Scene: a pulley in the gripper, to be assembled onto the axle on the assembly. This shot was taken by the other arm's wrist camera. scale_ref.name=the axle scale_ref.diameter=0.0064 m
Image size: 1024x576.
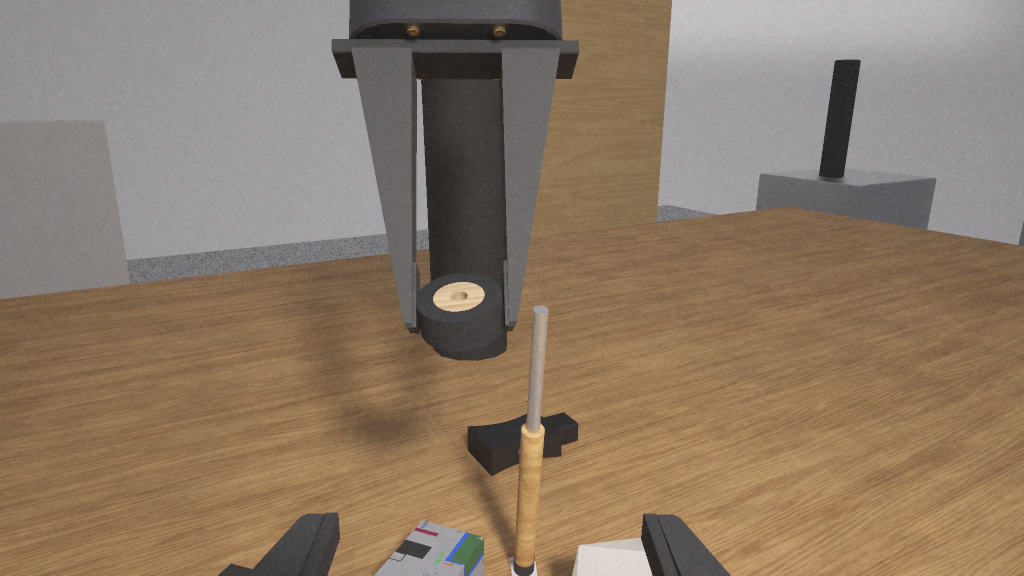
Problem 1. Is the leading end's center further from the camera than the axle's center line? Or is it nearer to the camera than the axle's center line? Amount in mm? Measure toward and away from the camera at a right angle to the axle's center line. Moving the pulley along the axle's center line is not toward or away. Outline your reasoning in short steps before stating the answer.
Leading end at (462, 326), axle at (540, 309)
Gap along the axis ≈ 3.6 mm
Pushed straight on, it lands at (463, 334)
Its miss has a component of 27.3 px nearer to the camera
Scale that way ≈ 1.37 px/mm
Offset = 27.3 / 1.37 = 19.9 mm
So: nearer, 19.9 mm

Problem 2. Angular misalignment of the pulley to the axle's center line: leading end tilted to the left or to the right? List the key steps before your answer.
Leading end at (462, 326)
10 mm back along its center line: (460, 305)
If it were straight, that would be at (462, 305)
The difference has a component of 2.6 px to the left
At about 2.64 px/mm, that's 2.6 / 2.64 = 1.0 mm
Its tail end leans asin(1.0 / 10) = 6° that way, so its leading end points to the right
So: right

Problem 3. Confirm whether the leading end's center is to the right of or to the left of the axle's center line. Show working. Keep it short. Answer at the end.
Leading end at (462, 326), axle at (540, 309)
Gap along the axis ≈ 3.6 mm
Pushed straight on, it lands at (463, 334)
Its miss has a component of 76.9 px to the left
Scale that way ≈ 2.48 px/mm
Offset = 76.9 / 2.48 = 31.0 mm
So: left

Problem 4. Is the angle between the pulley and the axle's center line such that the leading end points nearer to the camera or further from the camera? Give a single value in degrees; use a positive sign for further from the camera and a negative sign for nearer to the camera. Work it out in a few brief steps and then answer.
Leading end at (462, 326)
10 mm back along its center line: (460, 305)
If it were straight, that would be at (462, 305)
The difference has a component of 0.8 px nearer to the camera
At about 1.42 px/mm, that's 0.8 / 1.42 = 0.6 mm
Its tail end leans asin(0.6 / 10) = 3° that way, so its leading end points further from the camera
So: 3

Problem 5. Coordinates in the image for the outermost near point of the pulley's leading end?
(460, 353)

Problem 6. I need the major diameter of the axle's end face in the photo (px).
15 px

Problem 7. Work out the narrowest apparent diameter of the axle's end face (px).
8 px

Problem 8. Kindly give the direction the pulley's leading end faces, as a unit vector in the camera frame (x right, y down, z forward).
[0.07, 0.83, 0.56]
